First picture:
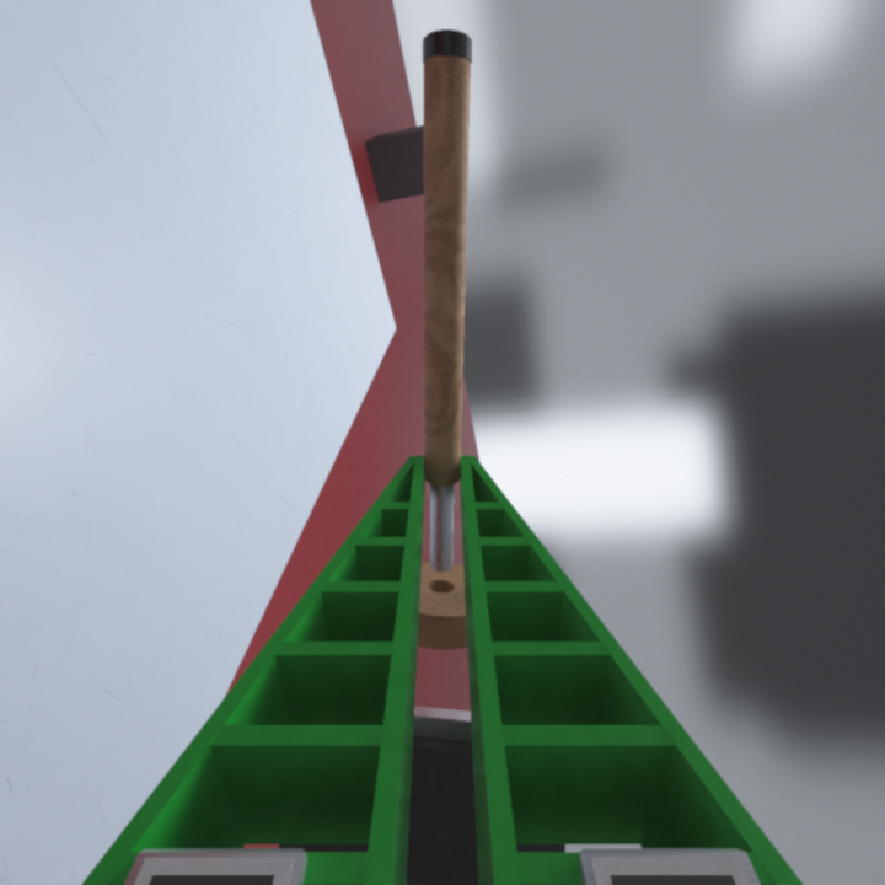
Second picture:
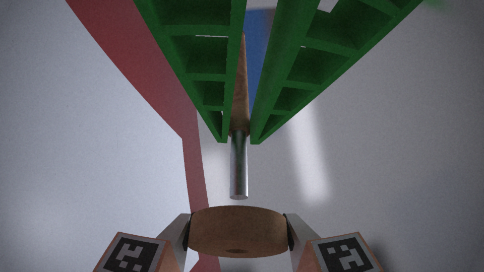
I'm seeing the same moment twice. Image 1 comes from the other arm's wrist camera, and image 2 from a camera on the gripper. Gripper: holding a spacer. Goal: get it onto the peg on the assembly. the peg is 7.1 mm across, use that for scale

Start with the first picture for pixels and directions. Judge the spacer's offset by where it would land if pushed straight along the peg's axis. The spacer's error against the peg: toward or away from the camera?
Away

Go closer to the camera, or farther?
Closer.

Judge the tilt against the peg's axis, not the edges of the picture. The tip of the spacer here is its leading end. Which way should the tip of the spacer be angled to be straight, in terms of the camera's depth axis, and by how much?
Toward the camera, 8.9°

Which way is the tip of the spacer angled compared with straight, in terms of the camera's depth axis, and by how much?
Away from the camera, 8.9°

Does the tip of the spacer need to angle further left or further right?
Further left

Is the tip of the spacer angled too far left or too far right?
Too far right
